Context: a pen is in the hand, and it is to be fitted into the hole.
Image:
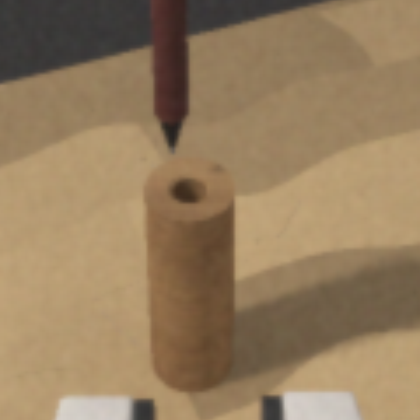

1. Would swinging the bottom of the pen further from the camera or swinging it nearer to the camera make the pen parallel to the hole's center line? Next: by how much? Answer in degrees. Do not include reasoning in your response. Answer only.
2° nearer
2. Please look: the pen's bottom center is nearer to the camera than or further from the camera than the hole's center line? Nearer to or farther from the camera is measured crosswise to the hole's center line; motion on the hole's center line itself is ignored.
Further
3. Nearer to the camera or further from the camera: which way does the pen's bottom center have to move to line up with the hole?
Nearer
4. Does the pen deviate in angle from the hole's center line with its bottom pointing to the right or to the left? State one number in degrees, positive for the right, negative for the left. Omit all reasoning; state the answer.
0
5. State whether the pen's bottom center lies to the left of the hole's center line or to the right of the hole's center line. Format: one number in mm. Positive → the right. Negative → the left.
-4.1
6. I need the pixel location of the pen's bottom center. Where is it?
x=172, y=153
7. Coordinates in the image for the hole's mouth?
x=189, y=188
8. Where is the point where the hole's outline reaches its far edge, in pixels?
x=189, y=176
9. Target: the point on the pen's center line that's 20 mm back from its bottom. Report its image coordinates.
x=171, y=93
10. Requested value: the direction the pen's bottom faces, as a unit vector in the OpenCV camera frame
[-0.01, 0.76, 0.65]
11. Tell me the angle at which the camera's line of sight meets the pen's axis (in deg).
45
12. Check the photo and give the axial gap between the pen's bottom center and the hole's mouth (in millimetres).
9.4
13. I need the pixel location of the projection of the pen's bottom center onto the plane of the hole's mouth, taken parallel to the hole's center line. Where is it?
x=173, y=181
